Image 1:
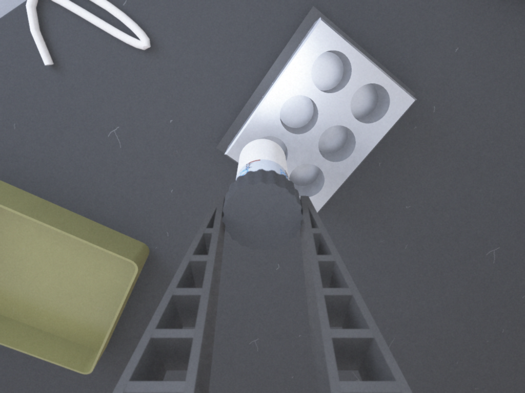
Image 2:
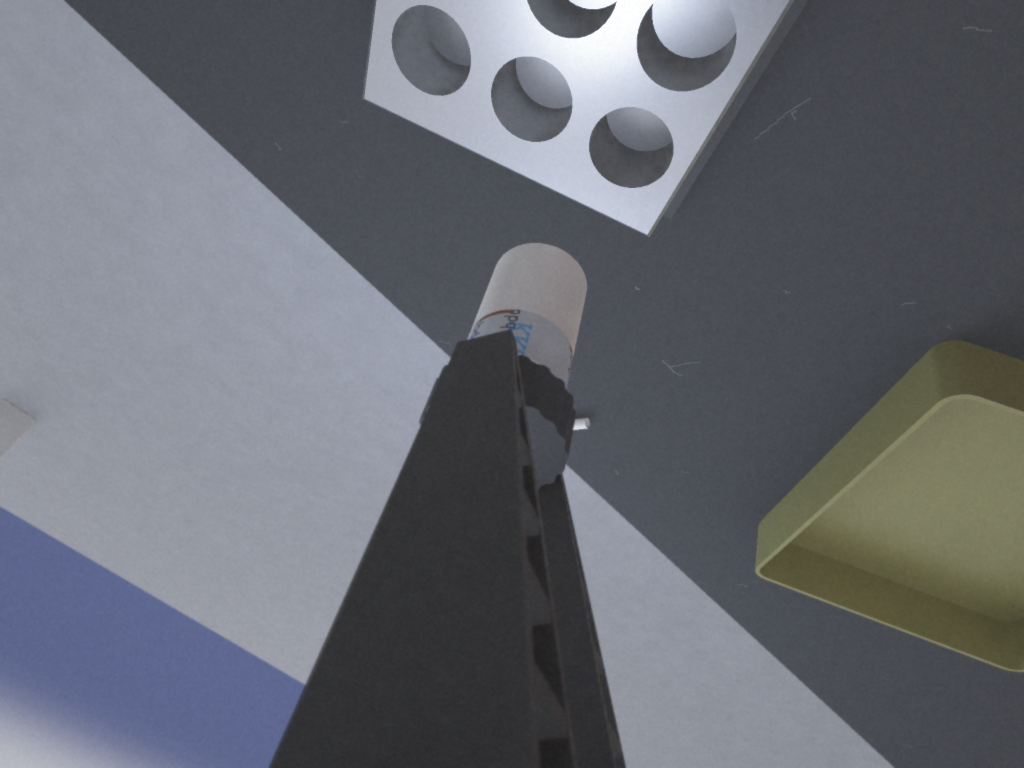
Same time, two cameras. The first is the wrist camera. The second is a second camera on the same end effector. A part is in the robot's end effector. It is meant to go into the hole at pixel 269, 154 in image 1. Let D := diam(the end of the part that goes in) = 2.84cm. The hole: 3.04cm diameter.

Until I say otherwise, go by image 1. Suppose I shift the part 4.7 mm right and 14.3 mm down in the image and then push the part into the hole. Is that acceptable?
No. Swing the part's back end 7.3° up in the image, pivoting on its tip. Then make that move, and guide it straight in.
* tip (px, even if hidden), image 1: (262, 160)
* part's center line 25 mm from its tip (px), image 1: (262, 178)
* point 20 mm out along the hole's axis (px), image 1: (269, 160)
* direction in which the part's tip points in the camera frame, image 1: [0.00, -0.48, 0.87]
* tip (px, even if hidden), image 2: (540, 282)
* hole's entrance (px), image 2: (630, 149)
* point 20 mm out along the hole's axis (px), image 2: (618, 177)
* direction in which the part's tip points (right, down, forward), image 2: [0.20, -0.69, 0.70]
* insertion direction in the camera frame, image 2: [0.31, -0.70, 0.64]
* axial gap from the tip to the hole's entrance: 71.1 mm
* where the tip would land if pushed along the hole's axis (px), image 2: (595, 166)
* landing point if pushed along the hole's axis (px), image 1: (263, 137)
